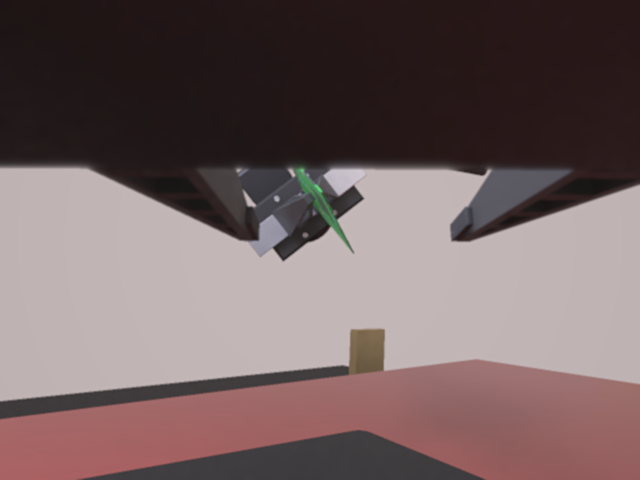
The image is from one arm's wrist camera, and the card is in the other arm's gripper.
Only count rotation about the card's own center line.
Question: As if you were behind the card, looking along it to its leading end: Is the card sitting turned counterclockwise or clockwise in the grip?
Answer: counterclockwise
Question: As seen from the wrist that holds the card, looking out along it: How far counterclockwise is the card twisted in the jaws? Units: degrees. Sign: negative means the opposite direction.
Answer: 3.9
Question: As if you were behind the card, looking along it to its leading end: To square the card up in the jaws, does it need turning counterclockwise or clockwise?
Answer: clockwise
